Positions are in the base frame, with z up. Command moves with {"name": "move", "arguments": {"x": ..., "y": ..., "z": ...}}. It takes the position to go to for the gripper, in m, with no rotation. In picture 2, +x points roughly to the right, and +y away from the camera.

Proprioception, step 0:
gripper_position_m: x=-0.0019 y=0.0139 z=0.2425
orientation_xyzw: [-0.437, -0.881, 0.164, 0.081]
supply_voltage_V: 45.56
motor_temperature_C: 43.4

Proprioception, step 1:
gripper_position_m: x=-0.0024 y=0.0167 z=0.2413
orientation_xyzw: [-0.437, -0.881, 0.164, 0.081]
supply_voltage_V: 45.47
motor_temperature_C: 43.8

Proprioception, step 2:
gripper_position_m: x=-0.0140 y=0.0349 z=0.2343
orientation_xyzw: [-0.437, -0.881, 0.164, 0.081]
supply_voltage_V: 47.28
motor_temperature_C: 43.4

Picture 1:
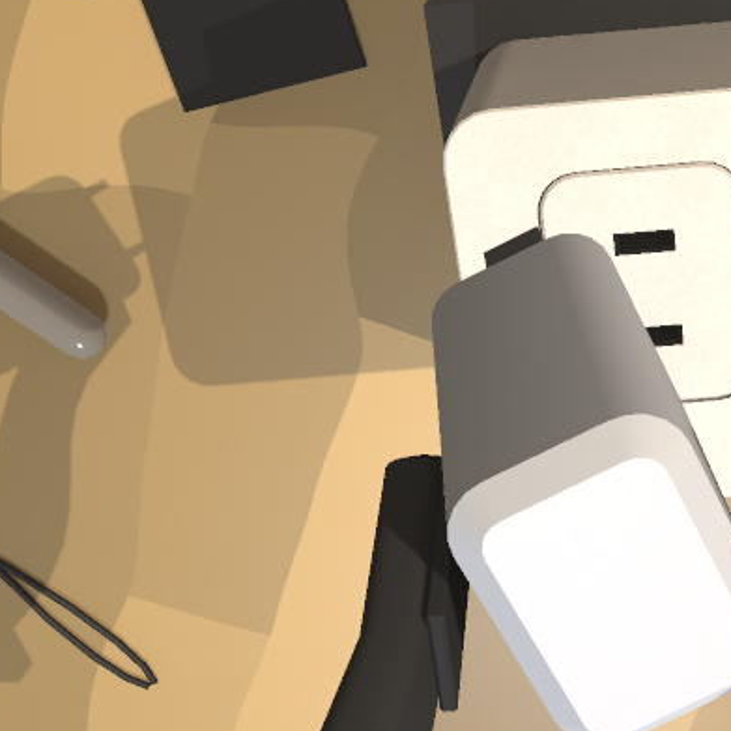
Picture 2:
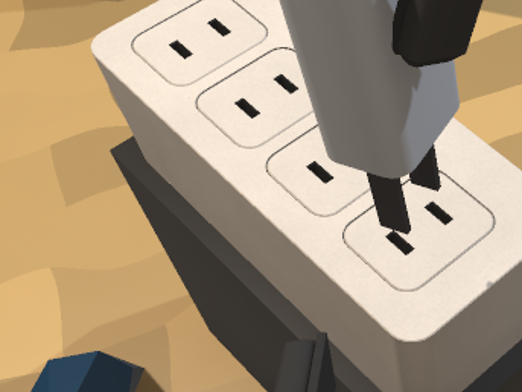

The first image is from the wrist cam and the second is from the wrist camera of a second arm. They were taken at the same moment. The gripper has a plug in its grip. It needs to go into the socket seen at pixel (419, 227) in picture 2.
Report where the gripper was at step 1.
x=-0.0024 y=0.0167 z=0.2413
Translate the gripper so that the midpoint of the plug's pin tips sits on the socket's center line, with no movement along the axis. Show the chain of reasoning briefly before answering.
Now at x=-0.0140 y=0.0349 z=0.2343
Move by x=0.0002 y=0.0154 z=0.0000
x: -0.0140 + 0.0002 = -0.0138
y: 0.0349 + 0.0154 = 0.0503
z: 0.2343 + 0.0000 = 0.2343
=> {"name": "move", "arguments": {"x": -0.0138, "y": 0.0503, "z": 0.2343}}
